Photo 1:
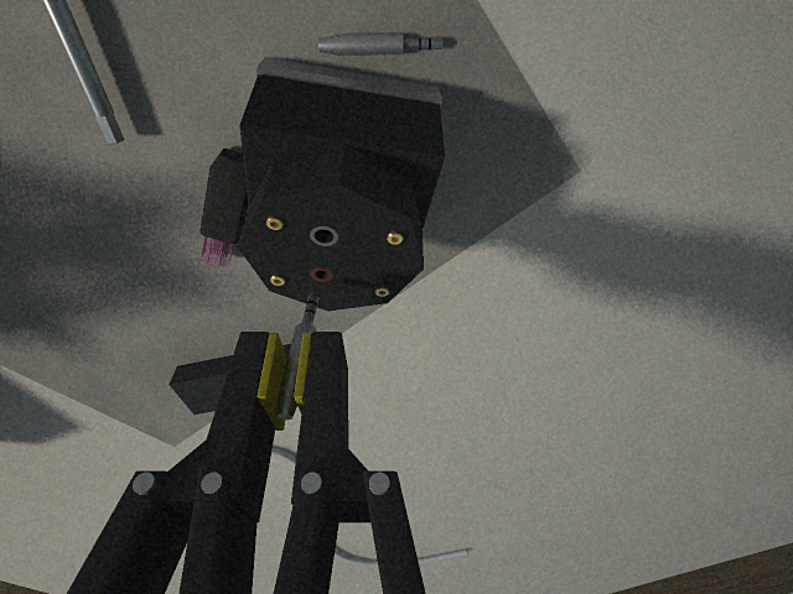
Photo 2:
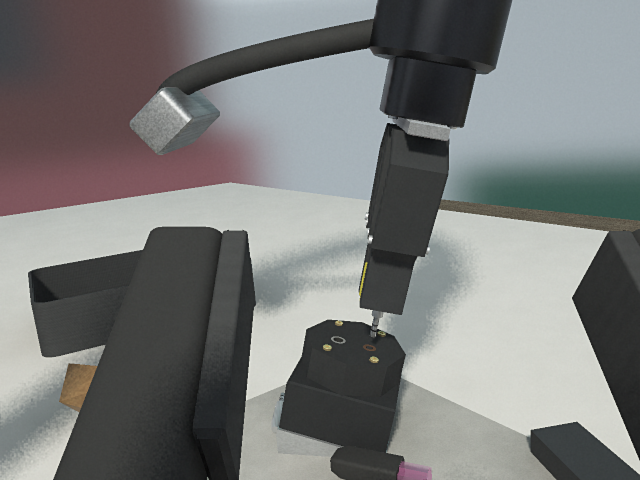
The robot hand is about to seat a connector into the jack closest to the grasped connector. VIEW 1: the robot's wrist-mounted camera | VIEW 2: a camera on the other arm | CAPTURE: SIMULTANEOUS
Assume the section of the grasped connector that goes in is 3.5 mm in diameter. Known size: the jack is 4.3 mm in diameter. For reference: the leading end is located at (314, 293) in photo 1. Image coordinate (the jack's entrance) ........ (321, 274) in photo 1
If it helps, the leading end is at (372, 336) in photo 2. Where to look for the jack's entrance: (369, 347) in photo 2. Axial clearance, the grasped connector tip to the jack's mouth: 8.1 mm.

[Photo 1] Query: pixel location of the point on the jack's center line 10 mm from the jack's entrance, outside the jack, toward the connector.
(318, 298)
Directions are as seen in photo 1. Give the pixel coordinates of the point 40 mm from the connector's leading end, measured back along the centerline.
(287, 406)
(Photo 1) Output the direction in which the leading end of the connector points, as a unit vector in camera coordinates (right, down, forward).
[0.08, -0.79, 0.60]
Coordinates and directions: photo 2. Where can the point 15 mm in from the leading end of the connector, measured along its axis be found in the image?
(377, 313)
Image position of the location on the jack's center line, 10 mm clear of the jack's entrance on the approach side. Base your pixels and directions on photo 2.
(372, 332)
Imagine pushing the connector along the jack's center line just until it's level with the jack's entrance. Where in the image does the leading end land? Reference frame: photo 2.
(369, 349)
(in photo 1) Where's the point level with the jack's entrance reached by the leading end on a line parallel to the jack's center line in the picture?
(317, 274)
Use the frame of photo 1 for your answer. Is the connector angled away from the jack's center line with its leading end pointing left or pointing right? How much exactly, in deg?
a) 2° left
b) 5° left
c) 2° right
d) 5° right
d
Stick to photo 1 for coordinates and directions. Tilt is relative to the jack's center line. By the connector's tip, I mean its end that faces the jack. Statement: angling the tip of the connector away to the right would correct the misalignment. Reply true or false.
false
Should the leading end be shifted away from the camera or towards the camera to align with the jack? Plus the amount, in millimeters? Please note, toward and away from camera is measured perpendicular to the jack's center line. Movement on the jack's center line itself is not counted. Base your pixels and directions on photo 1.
towards, 0.4 mm
